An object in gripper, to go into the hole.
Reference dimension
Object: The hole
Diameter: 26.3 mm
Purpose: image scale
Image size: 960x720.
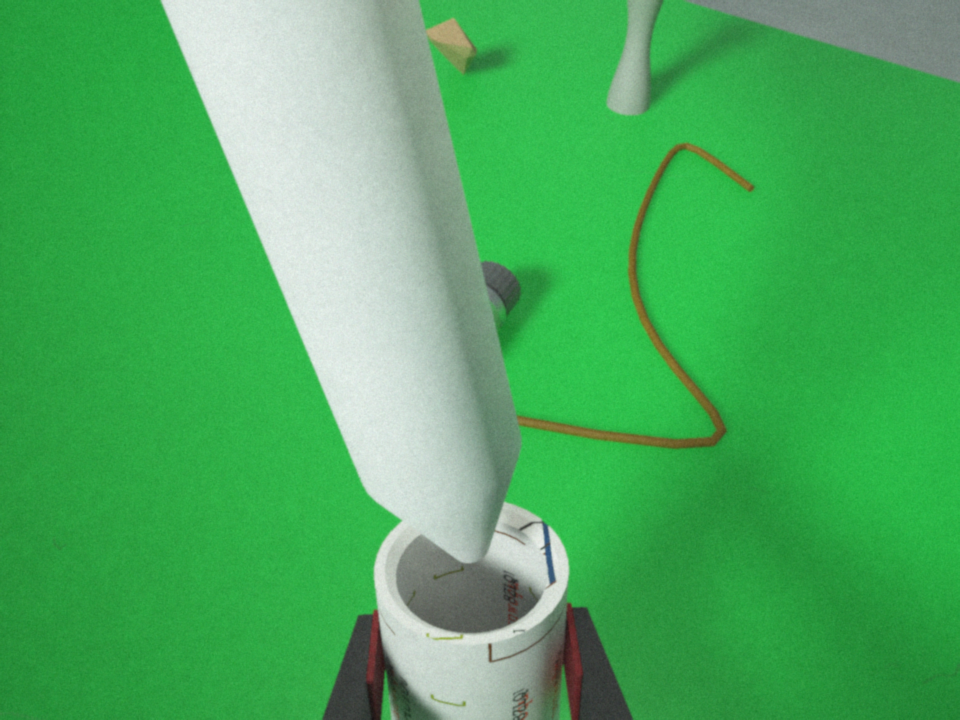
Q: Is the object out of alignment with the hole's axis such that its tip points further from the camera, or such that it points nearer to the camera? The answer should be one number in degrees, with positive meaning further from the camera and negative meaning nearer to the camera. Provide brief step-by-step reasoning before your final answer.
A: If it were straight, the object would be seen about 45° from end-on
It's seen about 42° from end-on
Its rear end leans 45 - 42 = 3° nearer to the camera, so its tip points further from the camera
So: 3
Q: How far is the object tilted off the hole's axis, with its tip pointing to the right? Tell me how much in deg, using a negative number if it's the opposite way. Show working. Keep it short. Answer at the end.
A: Tip at (471, 547)
50 mm back along its center line: (391, 301)
If it were straight, that would be at (463, 280)
The difference has a component of 71.6 px to the left
At about 7.48 px/mm, that's 71.6 / 7.48 = 9.6 mm
Its rear end leans asin(9.6 / 50) = 11° that way, so its tip points to the right
So: 11
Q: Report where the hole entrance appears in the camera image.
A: (471, 563)
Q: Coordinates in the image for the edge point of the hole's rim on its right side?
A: (547, 561)
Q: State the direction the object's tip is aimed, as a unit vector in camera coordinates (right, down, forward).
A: [0.20, 0.79, 0.58]
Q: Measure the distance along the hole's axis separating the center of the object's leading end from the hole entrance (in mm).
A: 3.8
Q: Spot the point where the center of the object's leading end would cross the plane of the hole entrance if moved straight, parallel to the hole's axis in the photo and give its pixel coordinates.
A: (471, 564)
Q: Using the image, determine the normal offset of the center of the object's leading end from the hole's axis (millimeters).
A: 0.1
